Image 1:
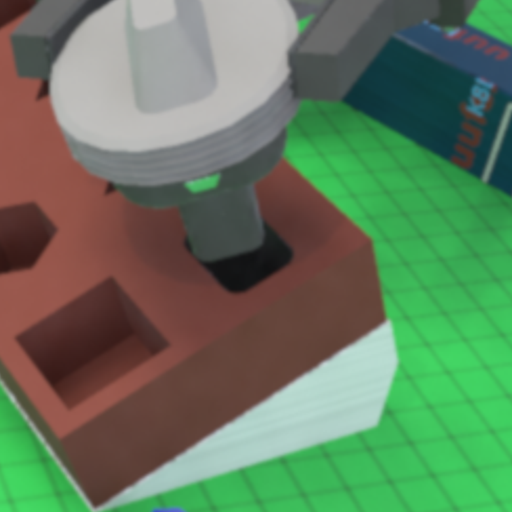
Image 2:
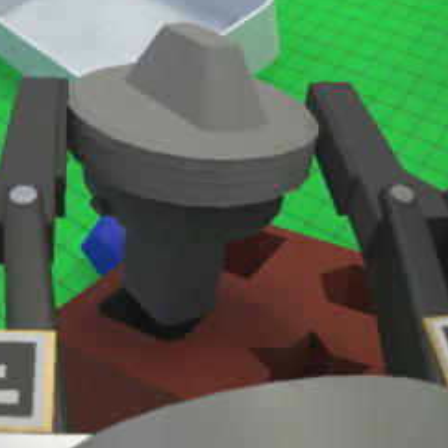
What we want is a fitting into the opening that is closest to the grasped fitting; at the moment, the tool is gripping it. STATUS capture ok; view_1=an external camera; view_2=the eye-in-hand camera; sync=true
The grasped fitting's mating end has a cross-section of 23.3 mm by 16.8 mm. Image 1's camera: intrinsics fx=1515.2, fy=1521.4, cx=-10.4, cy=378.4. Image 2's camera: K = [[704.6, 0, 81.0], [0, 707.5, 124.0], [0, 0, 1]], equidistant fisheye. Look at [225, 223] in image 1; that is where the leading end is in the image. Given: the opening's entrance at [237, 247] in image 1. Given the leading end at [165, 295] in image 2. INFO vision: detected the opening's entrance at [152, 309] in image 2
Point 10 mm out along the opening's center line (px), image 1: [230, 220]
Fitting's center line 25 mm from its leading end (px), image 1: [200, 147]
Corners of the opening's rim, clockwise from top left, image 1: [179, 239], [241, 199], [299, 256], [234, 297]
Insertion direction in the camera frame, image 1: [0.31, 0.58, 0.75]
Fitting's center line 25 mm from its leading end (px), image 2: [178, 209]
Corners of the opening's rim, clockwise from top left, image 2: [93, 308], [132, 278], [211, 309], [175, 344]
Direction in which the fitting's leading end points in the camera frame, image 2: [-0.06, 0.92, 0.38]
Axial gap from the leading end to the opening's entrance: 6.0 mm
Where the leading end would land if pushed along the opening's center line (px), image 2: [164, 314]
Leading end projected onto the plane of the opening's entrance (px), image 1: [230, 239]
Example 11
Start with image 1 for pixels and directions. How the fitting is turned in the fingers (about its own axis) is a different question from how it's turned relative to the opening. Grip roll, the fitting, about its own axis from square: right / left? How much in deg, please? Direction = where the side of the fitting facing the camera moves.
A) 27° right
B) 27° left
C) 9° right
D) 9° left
A
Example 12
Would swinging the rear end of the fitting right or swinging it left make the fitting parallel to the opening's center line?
Right
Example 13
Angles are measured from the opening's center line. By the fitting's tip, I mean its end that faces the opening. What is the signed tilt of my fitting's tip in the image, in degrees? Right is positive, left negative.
2°
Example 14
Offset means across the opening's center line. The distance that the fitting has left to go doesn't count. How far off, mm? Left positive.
1.2 mm
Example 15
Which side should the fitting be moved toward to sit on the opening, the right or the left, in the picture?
right
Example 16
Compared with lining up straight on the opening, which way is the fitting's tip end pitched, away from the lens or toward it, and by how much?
Toward the lens, 3°
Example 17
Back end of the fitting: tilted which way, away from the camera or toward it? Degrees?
Away from the camera, 3°
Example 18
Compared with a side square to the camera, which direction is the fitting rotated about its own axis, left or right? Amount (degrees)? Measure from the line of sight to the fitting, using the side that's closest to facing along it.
5° left
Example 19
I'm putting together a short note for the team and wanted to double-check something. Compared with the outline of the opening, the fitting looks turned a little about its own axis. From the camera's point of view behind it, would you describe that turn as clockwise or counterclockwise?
Clockwise
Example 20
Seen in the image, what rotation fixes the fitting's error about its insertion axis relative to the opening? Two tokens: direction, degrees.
anticlockwise 25
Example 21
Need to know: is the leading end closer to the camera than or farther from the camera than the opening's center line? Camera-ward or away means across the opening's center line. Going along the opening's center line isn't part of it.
Farther
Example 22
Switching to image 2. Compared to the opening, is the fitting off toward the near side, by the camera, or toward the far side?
Toward the near side, 1.8 mm.
